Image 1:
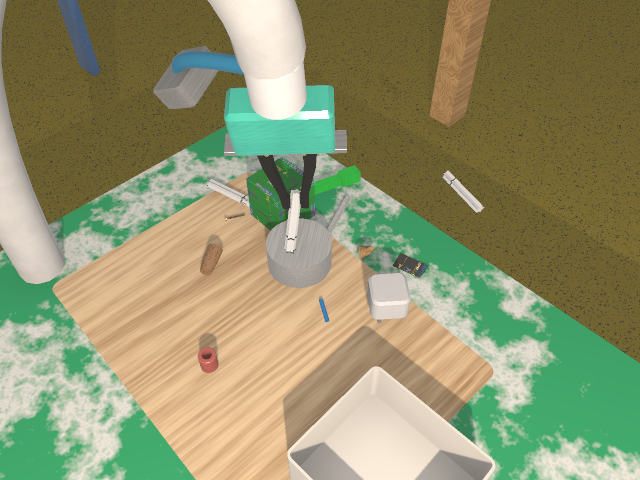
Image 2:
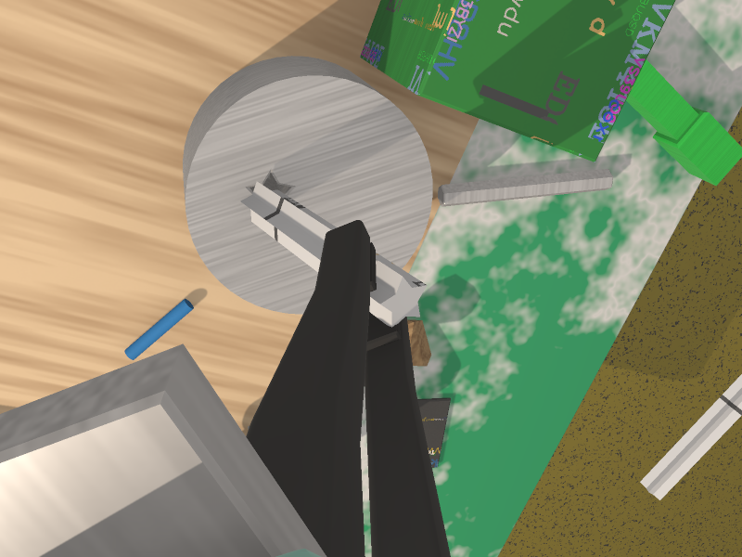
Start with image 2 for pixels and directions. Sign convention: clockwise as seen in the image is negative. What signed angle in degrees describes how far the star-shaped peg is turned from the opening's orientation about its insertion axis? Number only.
9.7
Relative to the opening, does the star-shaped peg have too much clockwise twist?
No.
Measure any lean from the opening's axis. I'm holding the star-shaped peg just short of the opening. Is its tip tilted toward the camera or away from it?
Toward the camera.
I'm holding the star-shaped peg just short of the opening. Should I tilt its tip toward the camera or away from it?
Away from the camera.
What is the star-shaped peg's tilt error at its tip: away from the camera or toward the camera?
The tip is off by 5.2° toward the camera.
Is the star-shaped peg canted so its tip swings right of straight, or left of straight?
Left
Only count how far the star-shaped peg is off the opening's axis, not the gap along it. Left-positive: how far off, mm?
3.7 mm
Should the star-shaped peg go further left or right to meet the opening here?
right
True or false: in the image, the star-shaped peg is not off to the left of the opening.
False
